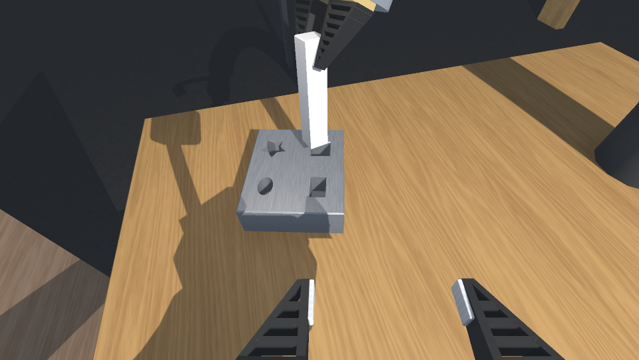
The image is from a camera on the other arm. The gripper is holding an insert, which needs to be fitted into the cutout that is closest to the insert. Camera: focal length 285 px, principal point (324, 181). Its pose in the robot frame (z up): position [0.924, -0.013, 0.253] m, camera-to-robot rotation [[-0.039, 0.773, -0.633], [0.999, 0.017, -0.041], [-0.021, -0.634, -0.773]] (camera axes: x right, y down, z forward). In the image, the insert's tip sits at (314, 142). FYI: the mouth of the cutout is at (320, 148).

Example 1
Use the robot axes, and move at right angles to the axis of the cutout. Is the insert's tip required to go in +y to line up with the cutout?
yes
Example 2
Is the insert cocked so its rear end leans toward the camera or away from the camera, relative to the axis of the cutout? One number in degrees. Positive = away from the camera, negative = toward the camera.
+8
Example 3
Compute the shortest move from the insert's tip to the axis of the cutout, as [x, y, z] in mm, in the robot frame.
[-1.7, 5.5, 0.0]
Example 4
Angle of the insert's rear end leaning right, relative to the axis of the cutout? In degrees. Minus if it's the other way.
+1
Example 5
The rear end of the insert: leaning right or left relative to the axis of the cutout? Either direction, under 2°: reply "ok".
ok
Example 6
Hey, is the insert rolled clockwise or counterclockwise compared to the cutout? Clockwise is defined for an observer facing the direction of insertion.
counterclockwise
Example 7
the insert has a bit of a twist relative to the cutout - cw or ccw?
ccw
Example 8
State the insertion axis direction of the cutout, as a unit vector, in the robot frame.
[0.00, 0.00, -1.00]
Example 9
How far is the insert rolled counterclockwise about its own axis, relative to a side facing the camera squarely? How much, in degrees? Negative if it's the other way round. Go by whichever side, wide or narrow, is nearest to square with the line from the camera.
+27
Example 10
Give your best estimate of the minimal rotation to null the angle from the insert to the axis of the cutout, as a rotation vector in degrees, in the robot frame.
[0, 8, 0]
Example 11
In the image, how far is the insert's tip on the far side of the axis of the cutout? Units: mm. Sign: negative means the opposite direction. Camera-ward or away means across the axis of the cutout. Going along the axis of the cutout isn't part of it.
-1
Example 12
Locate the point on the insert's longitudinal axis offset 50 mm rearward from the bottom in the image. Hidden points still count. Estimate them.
(313, 98)
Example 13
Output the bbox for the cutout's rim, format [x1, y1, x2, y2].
[310, 142, 330, 155]
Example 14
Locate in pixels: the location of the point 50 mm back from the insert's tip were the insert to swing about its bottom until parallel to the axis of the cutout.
(312, 102)
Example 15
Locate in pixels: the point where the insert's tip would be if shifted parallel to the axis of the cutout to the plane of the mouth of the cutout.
(315, 149)
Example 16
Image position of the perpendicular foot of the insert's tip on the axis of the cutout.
(320, 141)
